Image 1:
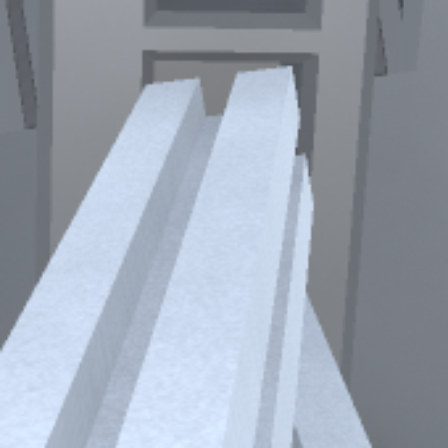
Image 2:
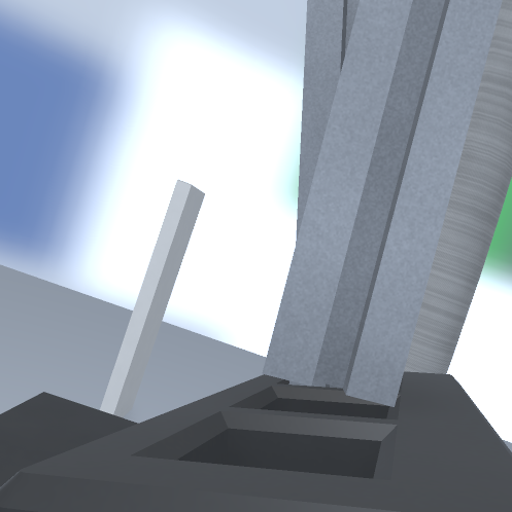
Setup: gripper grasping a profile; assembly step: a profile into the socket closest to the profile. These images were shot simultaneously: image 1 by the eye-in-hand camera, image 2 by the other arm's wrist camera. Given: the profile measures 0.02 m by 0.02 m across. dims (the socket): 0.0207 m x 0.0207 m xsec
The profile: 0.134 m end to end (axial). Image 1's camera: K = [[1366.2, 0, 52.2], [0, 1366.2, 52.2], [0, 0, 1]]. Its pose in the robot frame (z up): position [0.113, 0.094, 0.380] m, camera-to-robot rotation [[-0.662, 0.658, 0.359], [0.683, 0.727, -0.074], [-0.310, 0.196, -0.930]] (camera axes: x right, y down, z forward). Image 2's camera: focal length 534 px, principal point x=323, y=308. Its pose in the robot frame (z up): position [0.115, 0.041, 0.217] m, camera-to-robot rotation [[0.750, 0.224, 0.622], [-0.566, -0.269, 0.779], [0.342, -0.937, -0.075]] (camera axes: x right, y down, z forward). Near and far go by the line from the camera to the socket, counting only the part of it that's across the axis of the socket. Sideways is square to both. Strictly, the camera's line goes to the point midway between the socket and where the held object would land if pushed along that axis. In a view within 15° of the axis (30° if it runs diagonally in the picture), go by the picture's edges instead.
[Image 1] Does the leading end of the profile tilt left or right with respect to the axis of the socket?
Right

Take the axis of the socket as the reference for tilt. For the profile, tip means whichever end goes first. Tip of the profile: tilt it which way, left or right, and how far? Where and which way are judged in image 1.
11° to the left

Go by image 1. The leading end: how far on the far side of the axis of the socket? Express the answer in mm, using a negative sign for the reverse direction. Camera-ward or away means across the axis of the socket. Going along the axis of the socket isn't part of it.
0.1

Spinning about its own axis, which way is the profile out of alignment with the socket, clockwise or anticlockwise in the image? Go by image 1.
It's out anticlockwise.
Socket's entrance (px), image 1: x=226, y=136
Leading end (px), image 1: x=229, y=144
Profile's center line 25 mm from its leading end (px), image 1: x=211, y=209
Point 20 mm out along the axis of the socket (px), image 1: x=245, y=185
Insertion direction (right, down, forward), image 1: [0.00, -0.25, 0.97]
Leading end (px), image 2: x=325, y=379
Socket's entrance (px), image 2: x=324, y=400
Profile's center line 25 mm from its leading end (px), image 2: x=364, y=232
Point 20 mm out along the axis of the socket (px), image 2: x=330, y=278
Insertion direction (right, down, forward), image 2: [-0.05, 1.00, -0.01]
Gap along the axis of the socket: 3.3 mm
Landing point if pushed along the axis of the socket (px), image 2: x=324, y=400
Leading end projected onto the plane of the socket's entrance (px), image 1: x=226, y=137

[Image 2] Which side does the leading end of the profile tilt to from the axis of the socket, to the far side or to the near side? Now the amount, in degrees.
Far side, 1 degree

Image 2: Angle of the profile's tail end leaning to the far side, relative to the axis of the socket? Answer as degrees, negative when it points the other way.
-1
